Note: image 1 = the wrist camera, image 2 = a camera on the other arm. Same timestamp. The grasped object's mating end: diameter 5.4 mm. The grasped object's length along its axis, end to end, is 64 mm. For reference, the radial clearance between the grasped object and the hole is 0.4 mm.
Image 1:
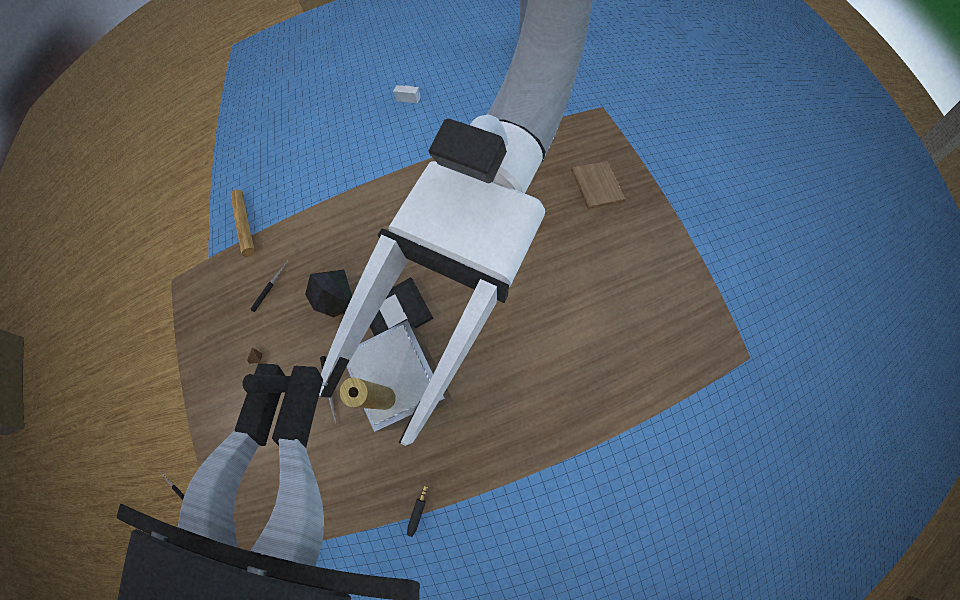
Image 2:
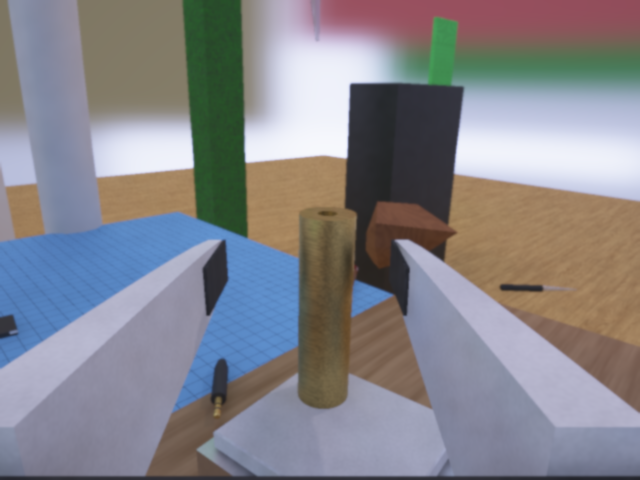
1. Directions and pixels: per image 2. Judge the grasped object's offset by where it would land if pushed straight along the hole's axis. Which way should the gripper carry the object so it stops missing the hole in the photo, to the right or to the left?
It should carry it to the right.

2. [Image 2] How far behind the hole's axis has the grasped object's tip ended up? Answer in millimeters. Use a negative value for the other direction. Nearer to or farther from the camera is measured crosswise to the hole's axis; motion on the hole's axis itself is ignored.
-2.8

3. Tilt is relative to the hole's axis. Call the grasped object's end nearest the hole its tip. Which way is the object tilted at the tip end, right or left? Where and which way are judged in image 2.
Right
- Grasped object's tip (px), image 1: (326, 383)
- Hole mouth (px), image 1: (353, 392)
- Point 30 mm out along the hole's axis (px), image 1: (332, 388)
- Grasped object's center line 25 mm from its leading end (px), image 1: (303, 384)
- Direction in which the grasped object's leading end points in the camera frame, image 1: [0.00, 0.20, 0.98]
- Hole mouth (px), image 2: (327, 213)
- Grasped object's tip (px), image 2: (317, 40)
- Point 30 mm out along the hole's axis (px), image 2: (330, 108)
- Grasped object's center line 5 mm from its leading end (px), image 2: (316, 19)
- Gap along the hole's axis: 46.8 mm
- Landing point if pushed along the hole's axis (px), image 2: (314, 215)
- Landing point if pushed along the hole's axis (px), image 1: (361, 391)
